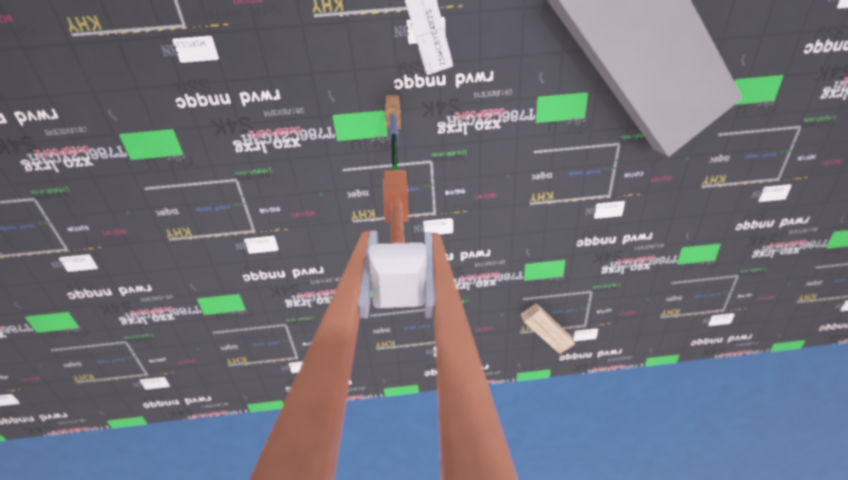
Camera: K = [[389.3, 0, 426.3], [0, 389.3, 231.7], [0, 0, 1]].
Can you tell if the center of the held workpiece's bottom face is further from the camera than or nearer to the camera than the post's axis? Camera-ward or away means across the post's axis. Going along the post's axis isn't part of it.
Nearer
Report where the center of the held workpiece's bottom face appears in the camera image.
(395, 184)
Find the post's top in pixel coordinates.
(394, 171)
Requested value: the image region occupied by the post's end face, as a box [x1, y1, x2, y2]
[391, 165, 397, 177]
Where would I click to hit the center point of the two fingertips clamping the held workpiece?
(401, 237)
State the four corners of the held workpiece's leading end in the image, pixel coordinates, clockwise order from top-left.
(383, 170), (405, 170), (406, 198), (385, 198)
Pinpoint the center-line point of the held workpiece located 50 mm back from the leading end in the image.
(397, 245)
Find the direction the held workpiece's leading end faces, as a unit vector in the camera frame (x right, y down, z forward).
[-0.08, -0.50, 0.86]
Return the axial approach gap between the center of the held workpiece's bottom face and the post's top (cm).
2.9 cm
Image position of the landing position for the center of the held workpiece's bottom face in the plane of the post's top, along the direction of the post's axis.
(394, 161)
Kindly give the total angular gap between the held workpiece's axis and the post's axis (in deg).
0°
